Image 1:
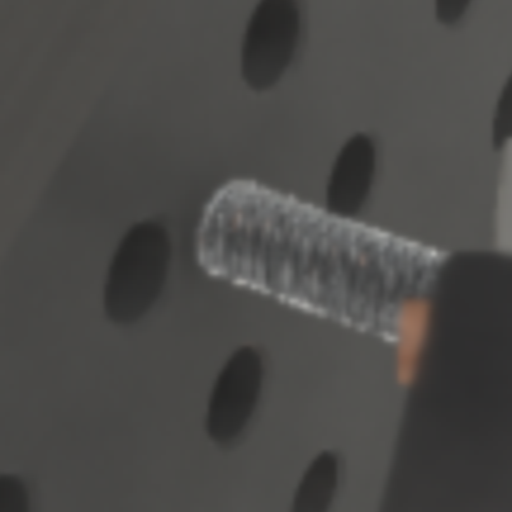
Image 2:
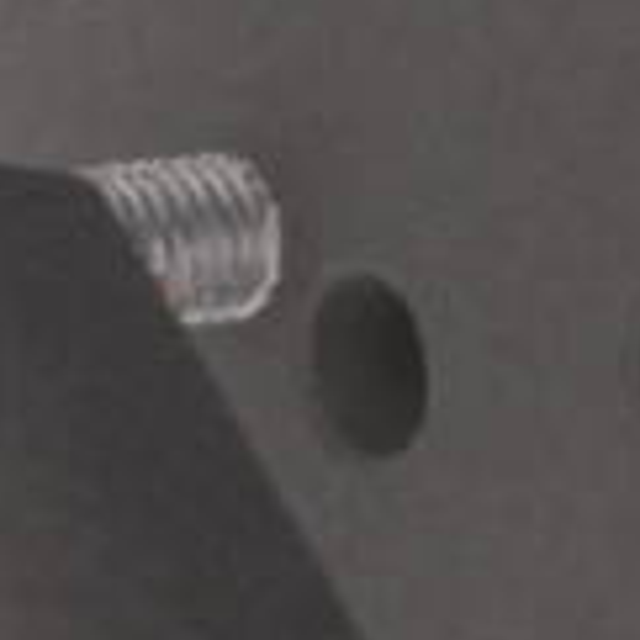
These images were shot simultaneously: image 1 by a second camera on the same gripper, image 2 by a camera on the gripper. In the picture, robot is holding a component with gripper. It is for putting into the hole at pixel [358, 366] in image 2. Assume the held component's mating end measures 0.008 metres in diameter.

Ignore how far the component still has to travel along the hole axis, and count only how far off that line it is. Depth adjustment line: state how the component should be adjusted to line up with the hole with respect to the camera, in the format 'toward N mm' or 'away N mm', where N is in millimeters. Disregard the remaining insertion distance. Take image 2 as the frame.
toward 7 mm
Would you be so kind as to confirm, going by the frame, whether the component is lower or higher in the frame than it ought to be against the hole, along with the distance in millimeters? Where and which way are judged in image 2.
Higher, 7 mm
